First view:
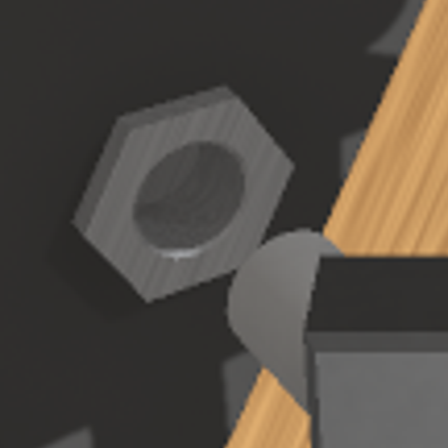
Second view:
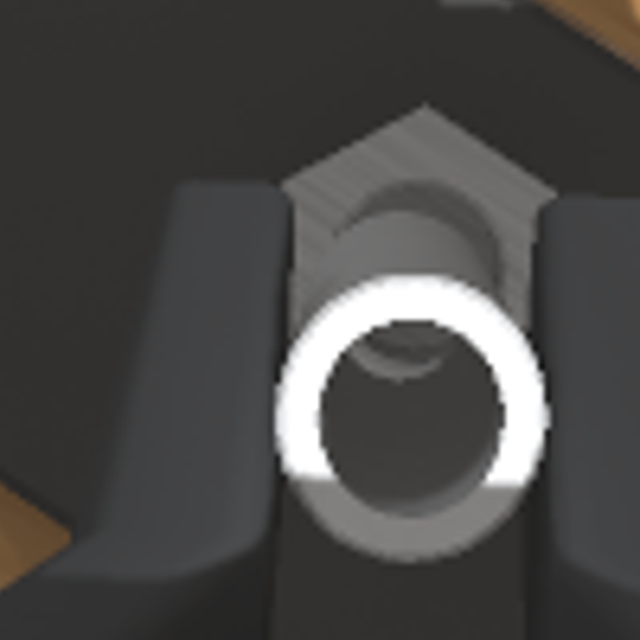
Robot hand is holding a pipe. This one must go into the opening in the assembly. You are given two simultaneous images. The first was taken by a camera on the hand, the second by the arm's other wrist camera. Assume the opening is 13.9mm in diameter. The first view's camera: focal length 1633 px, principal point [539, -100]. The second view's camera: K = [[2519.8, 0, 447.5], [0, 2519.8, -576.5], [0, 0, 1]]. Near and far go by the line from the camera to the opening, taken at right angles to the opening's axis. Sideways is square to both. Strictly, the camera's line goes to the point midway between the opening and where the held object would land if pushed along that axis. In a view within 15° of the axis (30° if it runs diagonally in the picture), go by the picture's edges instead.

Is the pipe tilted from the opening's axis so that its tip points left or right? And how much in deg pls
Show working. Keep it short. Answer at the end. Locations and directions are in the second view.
Tip at [399, 310]
50 mm back along its center line: [409, 399]
If it were straight, that would be at [409, 399]
The difference has a component of 0.0 px right
At about 18.96 px/mm, that's 0.0 / 18.96 = 0.0 mm
Its back end leans asin(0.0 / 50) = 0° that way
Answer: 0°
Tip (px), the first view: [285, 289]
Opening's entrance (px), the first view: [193, 199]
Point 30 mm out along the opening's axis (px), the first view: [316, 326]
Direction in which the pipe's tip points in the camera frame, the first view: [-0.59, -0.30, 0.75]
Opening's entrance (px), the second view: [417, 274]
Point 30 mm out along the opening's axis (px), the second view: [425, 309]
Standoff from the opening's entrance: 24.6 mm
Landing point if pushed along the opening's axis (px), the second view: [396, 282]
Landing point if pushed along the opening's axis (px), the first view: [187, 189]
